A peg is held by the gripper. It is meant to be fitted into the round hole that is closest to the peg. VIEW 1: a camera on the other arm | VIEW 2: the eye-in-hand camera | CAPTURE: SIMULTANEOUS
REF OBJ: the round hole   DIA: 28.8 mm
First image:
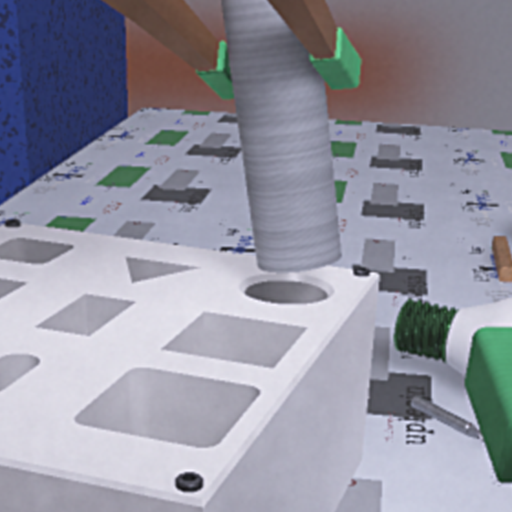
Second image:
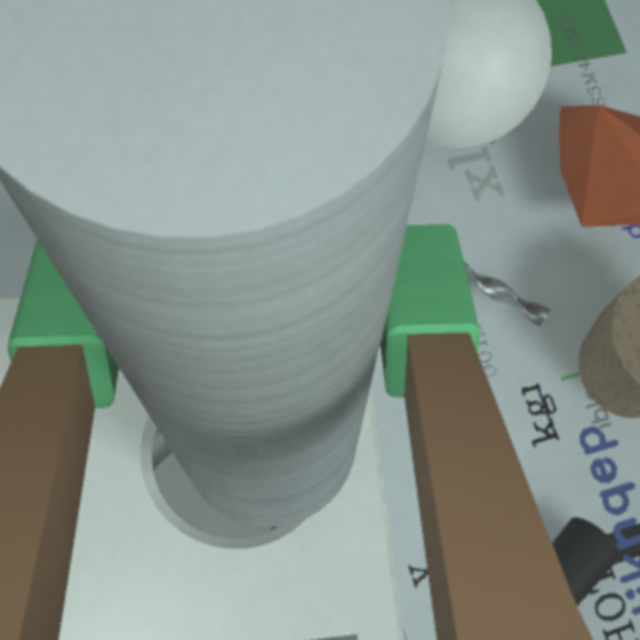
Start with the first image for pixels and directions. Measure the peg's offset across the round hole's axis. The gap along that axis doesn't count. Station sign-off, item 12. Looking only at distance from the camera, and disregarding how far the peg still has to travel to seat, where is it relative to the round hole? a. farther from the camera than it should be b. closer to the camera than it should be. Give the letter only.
b
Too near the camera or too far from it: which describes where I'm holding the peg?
Too near the camera.
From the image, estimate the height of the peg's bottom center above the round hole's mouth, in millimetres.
10.4 mm
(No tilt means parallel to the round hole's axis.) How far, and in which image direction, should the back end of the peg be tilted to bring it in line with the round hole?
10° to the right
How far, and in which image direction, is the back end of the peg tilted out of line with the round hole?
10° to the left
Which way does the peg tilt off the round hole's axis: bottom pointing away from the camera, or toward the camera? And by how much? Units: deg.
toward, 3 deg
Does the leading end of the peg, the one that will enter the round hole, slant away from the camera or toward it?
toward
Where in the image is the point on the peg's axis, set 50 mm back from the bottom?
[281, 104]
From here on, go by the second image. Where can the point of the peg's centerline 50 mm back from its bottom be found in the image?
[254, 354]
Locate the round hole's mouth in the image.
[237, 453]
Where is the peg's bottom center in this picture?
[269, 440]
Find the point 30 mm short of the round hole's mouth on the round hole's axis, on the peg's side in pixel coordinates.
[259, 409]
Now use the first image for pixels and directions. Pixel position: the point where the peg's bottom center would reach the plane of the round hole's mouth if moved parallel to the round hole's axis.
[297, 290]
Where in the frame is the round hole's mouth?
[286, 288]
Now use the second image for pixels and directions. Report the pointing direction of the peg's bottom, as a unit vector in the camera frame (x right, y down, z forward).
[-0.05, 0.27, 0.96]
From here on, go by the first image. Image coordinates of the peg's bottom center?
[299, 260]
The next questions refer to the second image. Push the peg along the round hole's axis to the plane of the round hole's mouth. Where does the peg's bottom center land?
[261, 453]
